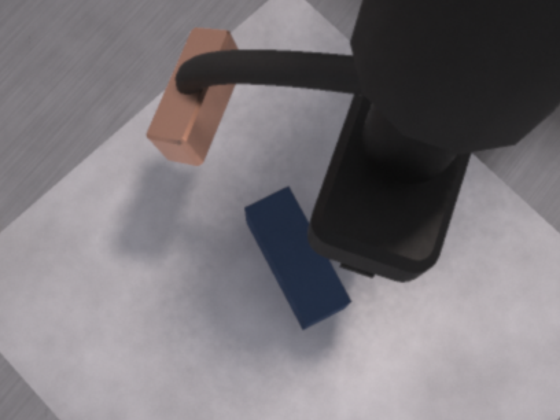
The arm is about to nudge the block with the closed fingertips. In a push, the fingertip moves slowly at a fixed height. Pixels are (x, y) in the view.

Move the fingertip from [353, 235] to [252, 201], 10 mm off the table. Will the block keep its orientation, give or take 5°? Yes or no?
No
